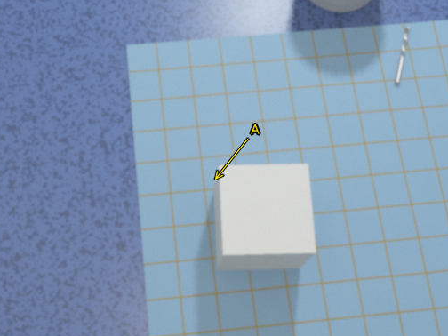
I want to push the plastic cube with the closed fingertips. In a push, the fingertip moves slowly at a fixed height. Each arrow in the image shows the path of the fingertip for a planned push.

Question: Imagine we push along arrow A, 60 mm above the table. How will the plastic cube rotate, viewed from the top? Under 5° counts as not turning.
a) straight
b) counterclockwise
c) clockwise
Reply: b
